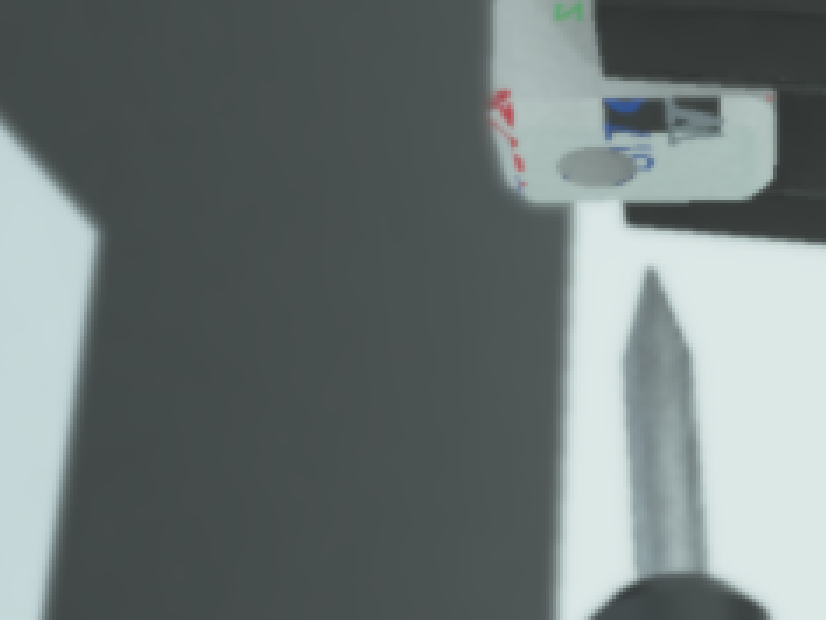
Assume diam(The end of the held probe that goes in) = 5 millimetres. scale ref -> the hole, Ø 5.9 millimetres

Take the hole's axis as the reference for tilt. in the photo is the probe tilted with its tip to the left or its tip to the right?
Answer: left
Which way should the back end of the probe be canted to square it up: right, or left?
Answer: It should be canted left.
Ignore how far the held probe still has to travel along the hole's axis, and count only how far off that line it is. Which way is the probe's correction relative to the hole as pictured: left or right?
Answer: Left
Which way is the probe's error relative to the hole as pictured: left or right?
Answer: Right
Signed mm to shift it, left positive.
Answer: 4 mm
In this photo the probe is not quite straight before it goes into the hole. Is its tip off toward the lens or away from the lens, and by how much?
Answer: Away from the lens, 7°
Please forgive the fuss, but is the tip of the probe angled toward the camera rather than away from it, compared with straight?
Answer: No
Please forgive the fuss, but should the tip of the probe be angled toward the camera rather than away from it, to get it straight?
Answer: Yes
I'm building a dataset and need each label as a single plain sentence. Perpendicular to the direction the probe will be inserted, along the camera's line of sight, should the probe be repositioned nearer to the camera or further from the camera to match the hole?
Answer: It should be repositioned further from the camera.
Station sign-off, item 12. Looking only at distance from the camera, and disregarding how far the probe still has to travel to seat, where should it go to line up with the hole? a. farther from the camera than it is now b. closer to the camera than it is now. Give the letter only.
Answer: a
